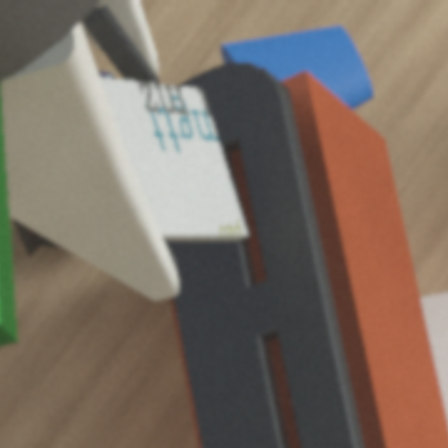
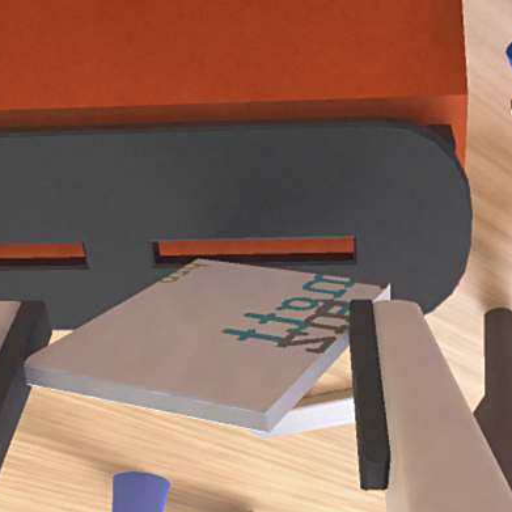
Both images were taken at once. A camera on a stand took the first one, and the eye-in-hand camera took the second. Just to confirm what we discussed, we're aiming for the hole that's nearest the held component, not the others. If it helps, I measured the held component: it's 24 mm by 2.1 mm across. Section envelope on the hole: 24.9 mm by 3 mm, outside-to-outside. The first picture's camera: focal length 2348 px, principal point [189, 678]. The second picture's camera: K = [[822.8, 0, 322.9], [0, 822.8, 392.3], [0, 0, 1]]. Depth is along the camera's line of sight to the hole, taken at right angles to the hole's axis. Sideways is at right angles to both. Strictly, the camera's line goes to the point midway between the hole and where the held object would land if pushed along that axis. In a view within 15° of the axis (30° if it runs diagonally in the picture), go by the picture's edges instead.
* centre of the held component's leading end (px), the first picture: [219, 164]
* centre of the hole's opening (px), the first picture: [242, 211]
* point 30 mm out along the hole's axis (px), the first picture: [149, 145]
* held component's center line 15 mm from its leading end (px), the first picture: [173, 162]
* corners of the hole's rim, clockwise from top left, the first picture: [221, 146], [236, 139], [265, 278], [248, 285]
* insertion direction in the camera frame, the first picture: [0.48, 0.16, 0.86]
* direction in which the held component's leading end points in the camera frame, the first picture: [0.48, -0.16, 0.86]
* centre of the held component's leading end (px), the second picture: [291, 278]
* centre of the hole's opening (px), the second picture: [251, 252]
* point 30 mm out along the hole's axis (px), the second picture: [205, 376]
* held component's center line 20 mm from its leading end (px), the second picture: [206, 343]
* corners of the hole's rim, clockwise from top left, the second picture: [150, 242], [353, 239], [353, 262], [154, 265]
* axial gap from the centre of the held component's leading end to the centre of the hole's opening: 6.8 mm
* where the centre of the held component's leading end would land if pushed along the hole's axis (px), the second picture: [296, 256]
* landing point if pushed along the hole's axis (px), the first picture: [240, 179]
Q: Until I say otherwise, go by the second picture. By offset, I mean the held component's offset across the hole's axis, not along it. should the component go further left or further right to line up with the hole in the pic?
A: further left
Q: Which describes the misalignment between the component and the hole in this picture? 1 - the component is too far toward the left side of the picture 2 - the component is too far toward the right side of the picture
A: 2
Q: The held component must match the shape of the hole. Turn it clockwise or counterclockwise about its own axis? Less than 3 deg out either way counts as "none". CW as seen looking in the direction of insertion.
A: none
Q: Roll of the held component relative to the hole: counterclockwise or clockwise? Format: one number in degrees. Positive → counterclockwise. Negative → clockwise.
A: -2
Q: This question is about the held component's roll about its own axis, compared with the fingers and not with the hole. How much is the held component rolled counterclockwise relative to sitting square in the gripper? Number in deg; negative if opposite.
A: 0
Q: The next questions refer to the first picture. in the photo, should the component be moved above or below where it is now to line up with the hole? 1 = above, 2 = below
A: 2
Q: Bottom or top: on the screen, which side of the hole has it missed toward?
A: top
